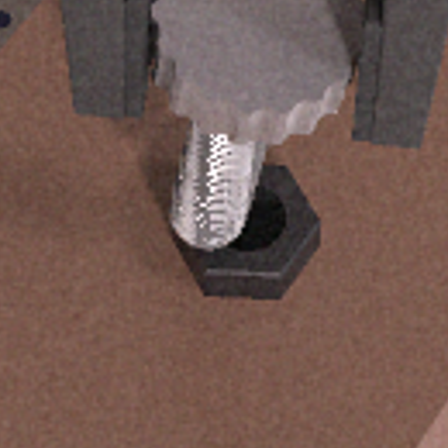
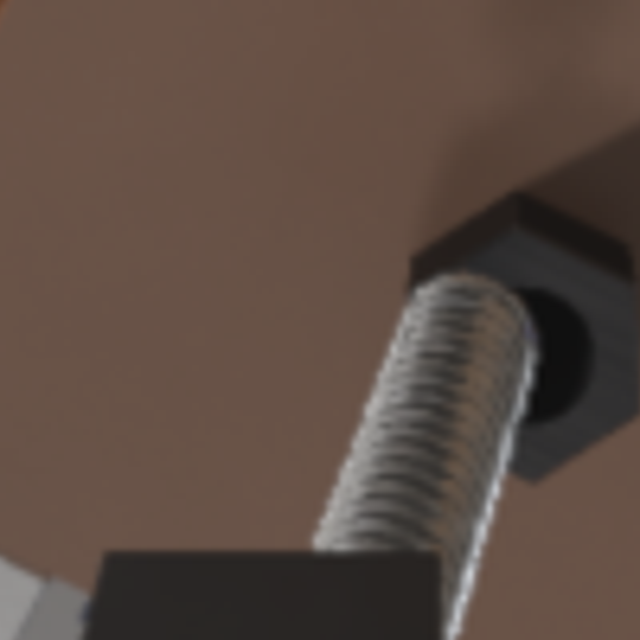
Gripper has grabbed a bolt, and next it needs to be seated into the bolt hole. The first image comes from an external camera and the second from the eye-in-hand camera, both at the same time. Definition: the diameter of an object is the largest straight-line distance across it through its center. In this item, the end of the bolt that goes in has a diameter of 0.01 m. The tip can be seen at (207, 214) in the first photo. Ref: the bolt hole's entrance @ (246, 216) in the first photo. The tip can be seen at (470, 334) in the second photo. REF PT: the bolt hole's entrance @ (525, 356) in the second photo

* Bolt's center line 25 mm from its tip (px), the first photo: (225, 144)
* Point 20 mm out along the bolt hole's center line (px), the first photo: (251, 132)
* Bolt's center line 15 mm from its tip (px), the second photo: (425, 466)
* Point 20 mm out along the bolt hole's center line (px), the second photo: (534, 510)
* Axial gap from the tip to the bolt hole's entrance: 6.4 mm
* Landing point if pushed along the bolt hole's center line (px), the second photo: (469, 291)
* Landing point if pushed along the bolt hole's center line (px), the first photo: (206, 240)
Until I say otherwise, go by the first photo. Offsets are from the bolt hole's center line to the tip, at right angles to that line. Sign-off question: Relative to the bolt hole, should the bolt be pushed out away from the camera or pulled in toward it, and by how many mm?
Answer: Out away from the camera, 3.8 mm
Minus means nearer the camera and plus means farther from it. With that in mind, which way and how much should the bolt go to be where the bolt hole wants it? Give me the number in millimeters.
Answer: +3.8 mm
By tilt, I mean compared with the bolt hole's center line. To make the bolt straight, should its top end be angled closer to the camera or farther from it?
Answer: It should be angled farther from the camera.
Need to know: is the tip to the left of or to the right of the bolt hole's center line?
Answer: Left
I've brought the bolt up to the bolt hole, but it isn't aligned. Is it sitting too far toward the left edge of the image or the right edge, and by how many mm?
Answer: The left edge, 5.1 mm
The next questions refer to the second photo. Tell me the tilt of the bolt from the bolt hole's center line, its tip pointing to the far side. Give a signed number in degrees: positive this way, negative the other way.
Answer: -5
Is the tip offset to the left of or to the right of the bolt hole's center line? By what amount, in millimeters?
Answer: 4.0 mm left
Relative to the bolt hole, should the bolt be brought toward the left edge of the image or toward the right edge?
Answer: It should be brought toward the right edge.
